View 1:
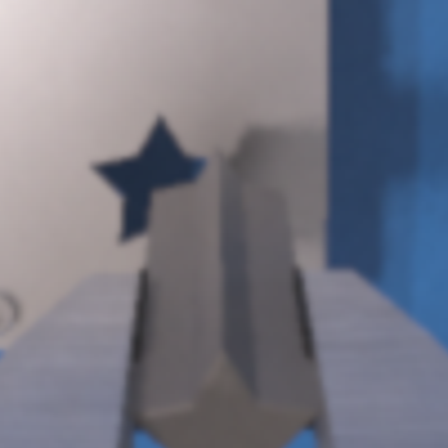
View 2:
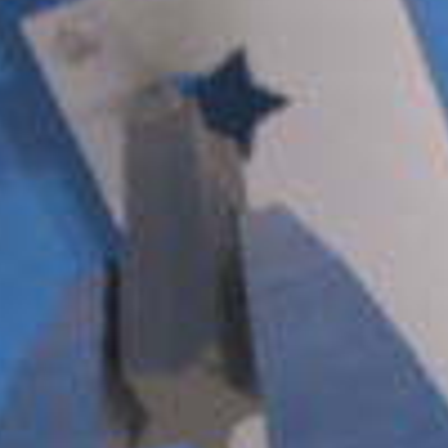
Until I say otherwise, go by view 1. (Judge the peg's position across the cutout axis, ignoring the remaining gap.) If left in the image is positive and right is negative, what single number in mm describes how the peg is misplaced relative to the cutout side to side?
-6.8 mm
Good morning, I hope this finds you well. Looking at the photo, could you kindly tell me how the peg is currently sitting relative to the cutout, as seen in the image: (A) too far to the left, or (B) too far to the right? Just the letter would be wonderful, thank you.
B
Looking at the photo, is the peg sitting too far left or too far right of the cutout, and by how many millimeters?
Too far right, 6.8 mm
